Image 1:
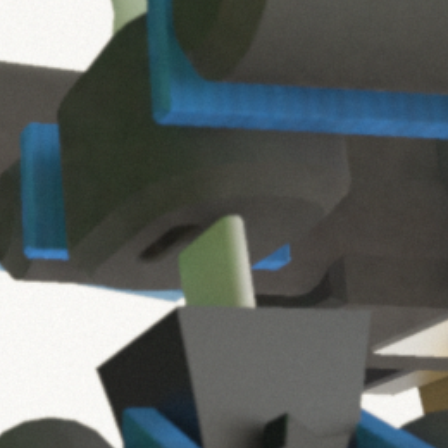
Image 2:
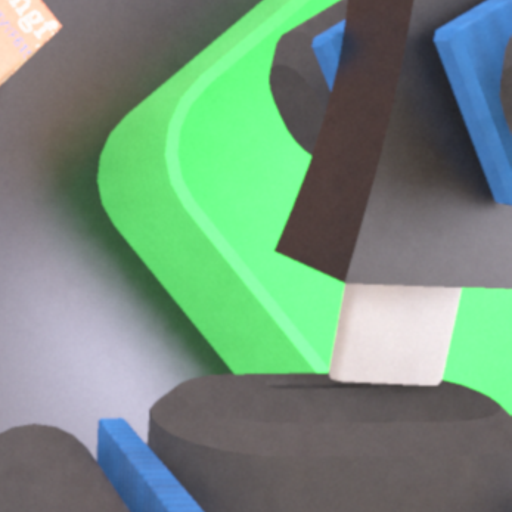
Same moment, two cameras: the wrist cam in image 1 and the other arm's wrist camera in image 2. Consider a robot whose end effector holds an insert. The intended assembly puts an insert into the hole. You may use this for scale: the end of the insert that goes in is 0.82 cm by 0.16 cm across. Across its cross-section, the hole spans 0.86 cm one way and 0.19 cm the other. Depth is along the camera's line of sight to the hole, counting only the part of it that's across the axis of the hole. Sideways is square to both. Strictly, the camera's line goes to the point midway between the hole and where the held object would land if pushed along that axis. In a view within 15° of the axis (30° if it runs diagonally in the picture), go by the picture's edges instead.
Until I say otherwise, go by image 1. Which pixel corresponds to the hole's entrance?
[165, 244]
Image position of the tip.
[208, 237]
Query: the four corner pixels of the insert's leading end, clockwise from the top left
[176, 256], [224, 216], [243, 216], [194, 256]
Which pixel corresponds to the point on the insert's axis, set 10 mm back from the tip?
[225, 357]
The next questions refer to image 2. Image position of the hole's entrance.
[323, 383]
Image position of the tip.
[383, 380]
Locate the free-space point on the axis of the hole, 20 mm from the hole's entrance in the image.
[354, 125]
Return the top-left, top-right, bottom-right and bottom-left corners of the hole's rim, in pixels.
[264, 381], [373, 379], [384, 386], [273, 388]
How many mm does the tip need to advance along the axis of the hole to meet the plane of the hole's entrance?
1 mm
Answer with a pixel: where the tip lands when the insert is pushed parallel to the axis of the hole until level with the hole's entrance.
[382, 389]
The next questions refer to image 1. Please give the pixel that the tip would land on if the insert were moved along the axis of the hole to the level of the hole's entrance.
[207, 228]
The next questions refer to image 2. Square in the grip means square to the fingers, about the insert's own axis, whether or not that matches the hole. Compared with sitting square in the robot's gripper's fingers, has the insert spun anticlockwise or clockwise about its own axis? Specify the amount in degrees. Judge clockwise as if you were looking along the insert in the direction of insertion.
9° clockwise
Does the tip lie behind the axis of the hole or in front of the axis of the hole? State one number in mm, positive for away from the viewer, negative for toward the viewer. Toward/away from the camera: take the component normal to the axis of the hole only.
0
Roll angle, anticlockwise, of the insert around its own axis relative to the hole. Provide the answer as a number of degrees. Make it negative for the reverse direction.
-1
